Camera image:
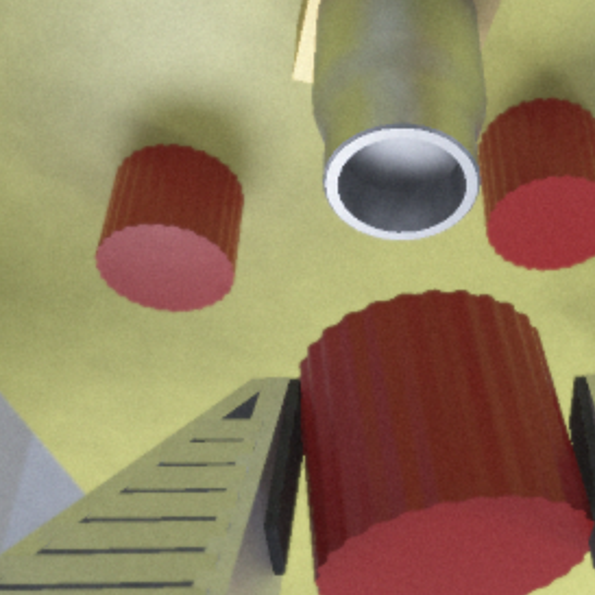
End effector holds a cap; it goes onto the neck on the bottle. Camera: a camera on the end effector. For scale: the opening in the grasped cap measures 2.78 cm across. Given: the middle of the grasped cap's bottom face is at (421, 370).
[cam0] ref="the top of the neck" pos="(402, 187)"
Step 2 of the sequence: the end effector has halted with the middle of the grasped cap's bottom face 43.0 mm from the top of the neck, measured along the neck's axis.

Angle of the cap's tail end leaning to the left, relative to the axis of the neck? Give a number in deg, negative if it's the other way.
-7
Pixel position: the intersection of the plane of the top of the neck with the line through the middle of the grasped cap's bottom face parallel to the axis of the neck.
(412, 152)
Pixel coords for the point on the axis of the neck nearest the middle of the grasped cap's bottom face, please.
(408, 402)
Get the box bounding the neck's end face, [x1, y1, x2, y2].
[326, 128, 477, 239]
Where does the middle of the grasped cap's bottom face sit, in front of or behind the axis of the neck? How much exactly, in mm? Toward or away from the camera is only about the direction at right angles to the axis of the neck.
In front, 7.7 mm
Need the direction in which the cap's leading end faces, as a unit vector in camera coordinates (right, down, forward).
[-0.18, -0.79, 0.59]
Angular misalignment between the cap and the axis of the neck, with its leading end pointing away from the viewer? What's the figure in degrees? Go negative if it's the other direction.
1
